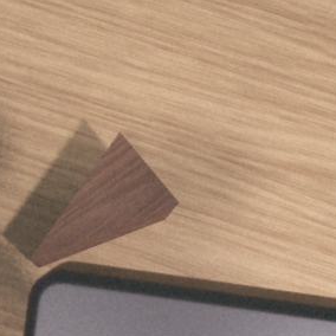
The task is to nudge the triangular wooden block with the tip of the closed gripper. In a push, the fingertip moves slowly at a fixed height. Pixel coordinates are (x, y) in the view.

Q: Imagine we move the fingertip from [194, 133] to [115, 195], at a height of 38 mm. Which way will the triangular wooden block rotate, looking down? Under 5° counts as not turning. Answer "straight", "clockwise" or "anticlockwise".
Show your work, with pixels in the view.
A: In the view, it goes mostly left.
The center of mass is at [108, 206]. Projected to the push's height, it's at [109, 200].
The push's line passes through the center of mass.
Pushing left, through the center of mass, slides it with almost no turn.
Answer: straight
